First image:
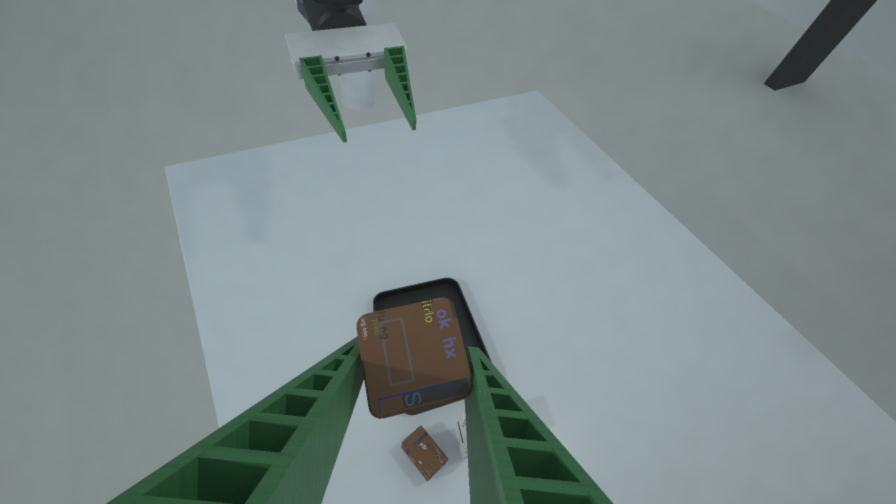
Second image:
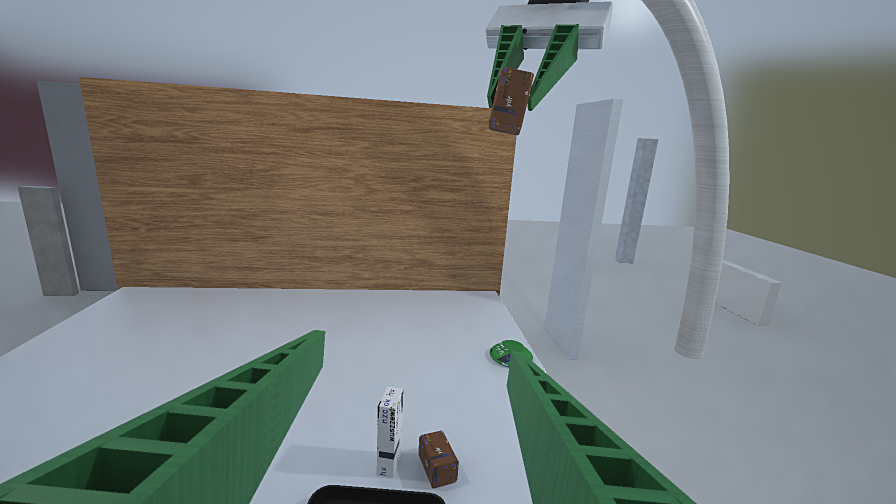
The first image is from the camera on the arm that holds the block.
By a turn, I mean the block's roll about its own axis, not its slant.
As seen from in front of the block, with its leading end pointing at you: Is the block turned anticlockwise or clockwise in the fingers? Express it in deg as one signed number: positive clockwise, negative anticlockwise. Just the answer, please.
19

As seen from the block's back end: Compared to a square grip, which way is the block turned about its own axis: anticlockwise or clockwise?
Anticlockwise

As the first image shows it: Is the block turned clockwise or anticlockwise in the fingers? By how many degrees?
19° anticlockwise
